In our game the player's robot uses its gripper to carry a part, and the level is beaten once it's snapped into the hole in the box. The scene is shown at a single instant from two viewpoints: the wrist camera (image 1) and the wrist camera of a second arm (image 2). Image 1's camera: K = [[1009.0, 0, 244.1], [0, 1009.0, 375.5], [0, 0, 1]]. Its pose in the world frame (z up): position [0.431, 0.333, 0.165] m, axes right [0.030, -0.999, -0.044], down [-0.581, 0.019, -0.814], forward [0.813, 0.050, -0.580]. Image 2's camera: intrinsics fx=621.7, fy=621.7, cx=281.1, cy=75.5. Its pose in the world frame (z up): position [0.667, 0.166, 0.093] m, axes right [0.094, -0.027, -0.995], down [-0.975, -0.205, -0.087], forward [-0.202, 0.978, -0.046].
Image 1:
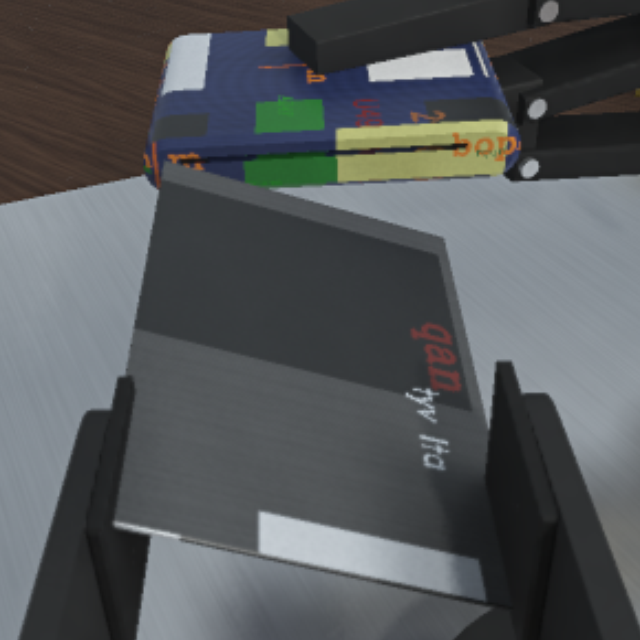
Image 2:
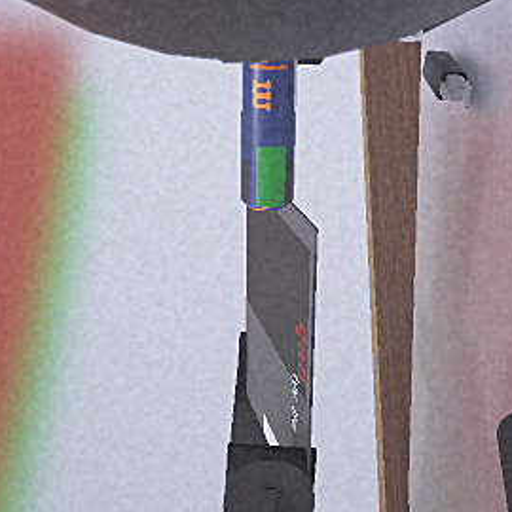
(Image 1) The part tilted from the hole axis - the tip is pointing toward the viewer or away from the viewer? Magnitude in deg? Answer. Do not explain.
0°
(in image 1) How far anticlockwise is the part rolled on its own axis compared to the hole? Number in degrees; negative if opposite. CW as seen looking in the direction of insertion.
-21
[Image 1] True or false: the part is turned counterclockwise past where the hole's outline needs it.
False
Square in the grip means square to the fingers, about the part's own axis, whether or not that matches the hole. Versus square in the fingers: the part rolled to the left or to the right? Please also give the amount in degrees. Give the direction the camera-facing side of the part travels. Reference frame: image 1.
Right, 21°
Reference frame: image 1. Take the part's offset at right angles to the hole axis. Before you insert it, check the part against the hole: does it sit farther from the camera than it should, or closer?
Farther
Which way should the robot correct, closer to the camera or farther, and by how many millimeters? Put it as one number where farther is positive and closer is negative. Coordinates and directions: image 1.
-4 mm
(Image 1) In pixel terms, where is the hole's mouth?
(322, 153)
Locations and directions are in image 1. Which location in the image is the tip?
(306, 201)
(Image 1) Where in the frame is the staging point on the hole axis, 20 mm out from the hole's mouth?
(325, 208)
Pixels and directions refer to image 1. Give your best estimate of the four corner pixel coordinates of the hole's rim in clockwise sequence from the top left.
(184, 158), (461, 143), (461, 149), (185, 164)
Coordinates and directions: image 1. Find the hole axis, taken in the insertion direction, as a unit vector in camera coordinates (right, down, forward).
[0.03, -0.64, 0.77]
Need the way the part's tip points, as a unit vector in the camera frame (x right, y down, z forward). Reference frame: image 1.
[0.03, -0.64, 0.77]
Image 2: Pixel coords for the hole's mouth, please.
(263, 155)
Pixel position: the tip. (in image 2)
(277, 187)
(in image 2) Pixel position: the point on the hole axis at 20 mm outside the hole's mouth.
(262, 224)
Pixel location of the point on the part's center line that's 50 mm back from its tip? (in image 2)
(274, 345)
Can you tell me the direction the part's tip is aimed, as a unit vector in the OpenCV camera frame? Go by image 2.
[0.02, -0.98, -0.20]
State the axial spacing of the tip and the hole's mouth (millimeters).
10 mm
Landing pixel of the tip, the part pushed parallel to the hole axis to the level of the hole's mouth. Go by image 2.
(278, 152)
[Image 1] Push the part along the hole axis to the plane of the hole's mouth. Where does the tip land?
(305, 173)
